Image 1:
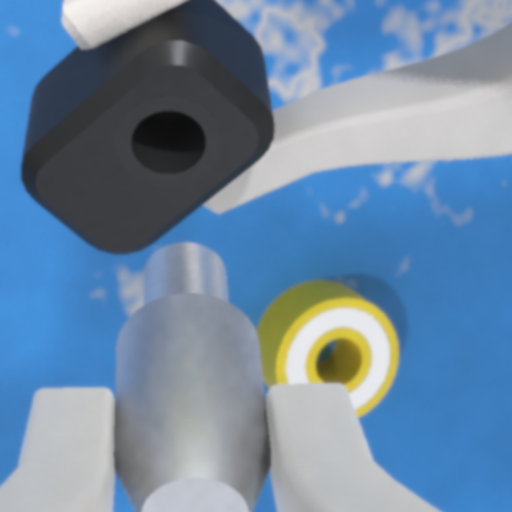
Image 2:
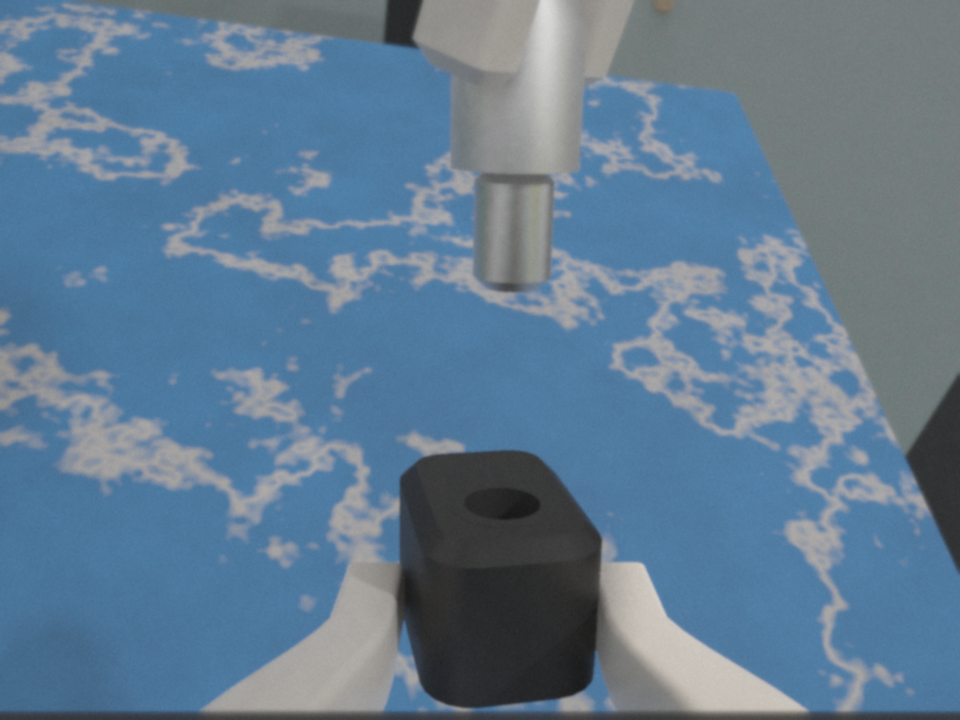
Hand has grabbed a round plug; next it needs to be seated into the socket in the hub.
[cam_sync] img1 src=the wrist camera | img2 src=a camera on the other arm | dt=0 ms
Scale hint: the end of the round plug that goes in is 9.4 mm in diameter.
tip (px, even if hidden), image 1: [184, 268]
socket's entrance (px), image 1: [168, 142]
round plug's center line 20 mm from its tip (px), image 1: [189, 388]
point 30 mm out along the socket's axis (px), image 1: [171, 281]
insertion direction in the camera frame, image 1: [0.01, -0.50, 0.86]
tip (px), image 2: [511, 287]
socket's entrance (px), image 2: [502, 503]
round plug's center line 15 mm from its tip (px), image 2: [515, 159]
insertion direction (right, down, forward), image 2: [-0.02, 0.96, 0.27]
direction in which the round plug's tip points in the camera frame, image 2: [-0.02, 0.96, 0.28]
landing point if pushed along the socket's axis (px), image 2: [504, 509]
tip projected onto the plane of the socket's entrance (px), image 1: [179, 135]
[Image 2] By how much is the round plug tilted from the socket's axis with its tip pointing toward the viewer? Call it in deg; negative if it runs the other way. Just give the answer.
-0.3
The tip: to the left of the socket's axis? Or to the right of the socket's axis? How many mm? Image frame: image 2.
0.3 mm right
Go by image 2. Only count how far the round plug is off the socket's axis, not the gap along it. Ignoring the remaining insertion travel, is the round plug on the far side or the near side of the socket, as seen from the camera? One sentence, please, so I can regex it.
It is on the near side.
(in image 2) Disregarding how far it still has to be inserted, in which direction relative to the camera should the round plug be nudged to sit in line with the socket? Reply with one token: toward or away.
away
